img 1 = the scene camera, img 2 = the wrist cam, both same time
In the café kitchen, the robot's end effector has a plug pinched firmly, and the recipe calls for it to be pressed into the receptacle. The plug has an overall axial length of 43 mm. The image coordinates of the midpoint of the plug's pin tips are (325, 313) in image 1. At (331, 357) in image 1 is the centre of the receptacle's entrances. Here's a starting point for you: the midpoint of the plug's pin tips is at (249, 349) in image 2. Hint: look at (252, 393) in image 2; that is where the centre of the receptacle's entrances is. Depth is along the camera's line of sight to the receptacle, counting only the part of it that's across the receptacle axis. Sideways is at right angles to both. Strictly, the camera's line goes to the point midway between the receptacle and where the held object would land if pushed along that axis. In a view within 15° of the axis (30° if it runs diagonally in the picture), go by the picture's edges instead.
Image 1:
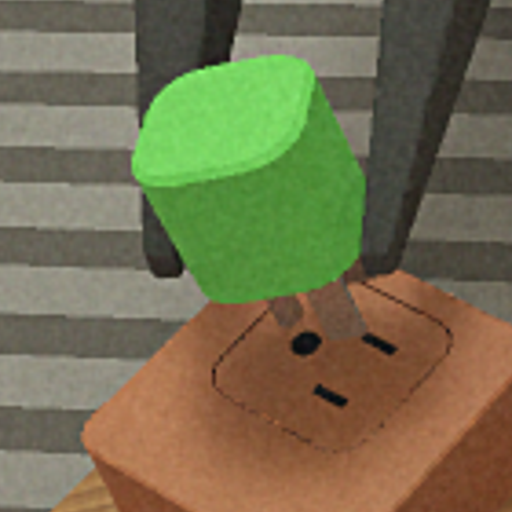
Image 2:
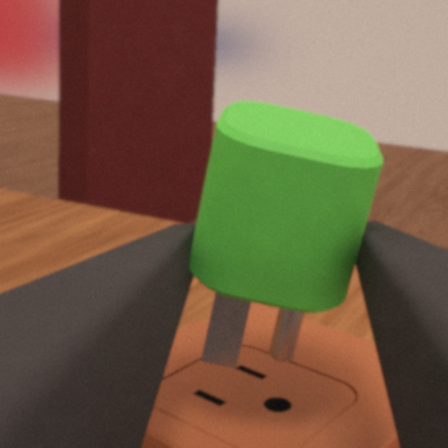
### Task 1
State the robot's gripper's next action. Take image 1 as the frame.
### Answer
Tilt the plug's rear end 7° right and 8° closer to the camera, pivoting on its tip. Roll it 35° clockwise, as seen from its rear end. Move the plug 1.5 mm left and 1.1 mm closer to the camera. Then push it straight in.
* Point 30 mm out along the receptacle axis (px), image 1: (289, 237)
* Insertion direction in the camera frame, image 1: [0.10, 0.65, 0.75]
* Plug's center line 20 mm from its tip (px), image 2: (272, 252)
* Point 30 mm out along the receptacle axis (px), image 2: (260, 241)
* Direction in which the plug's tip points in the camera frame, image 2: [-0.22, 0.94, 0.26]
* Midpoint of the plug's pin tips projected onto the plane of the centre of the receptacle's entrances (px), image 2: (246, 397)
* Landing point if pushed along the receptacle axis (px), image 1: (338, 349)
